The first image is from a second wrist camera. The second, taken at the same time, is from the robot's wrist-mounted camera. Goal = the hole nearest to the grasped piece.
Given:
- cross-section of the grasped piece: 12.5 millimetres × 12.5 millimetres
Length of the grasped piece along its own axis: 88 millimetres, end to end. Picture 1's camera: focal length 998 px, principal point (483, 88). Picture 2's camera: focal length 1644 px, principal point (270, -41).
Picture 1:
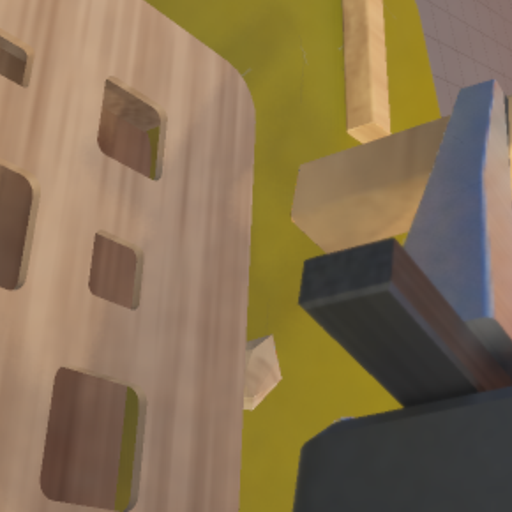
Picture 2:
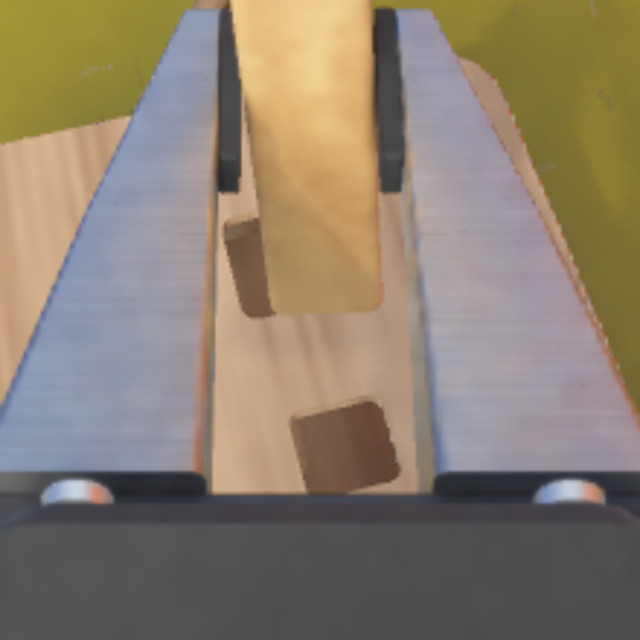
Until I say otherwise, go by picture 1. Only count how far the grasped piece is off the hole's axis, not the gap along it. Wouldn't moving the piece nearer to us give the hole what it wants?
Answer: No
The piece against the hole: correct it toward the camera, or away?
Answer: away
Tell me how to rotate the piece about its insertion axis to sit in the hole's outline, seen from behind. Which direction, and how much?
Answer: Counterclockwise, 13 degrees
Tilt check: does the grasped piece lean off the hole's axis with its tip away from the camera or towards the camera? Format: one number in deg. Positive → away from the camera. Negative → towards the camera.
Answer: 0
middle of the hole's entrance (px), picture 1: (117, 270)
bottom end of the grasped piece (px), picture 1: (314, 209)
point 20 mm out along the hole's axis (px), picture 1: (202, 243)
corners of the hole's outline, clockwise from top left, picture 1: (96, 226), (145, 249), (138, 312), (87, 292)
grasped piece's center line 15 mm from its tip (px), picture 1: (389, 186)
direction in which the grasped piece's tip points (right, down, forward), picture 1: [-0.89, 0.30, 0.34]
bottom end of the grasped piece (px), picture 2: (325, 267)
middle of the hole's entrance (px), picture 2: (344, 445)
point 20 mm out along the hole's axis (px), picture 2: (338, 370)
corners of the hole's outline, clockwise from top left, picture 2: (286, 414), (378, 391), (404, 478), (308, 502)
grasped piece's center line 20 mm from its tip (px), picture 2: (316, 162)
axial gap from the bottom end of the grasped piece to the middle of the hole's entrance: 45 mm
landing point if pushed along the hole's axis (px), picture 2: (340, 451)
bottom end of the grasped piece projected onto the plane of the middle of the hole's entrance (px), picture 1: (114, 272)
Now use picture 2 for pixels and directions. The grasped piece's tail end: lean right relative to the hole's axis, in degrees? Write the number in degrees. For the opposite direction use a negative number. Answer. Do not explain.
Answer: 0
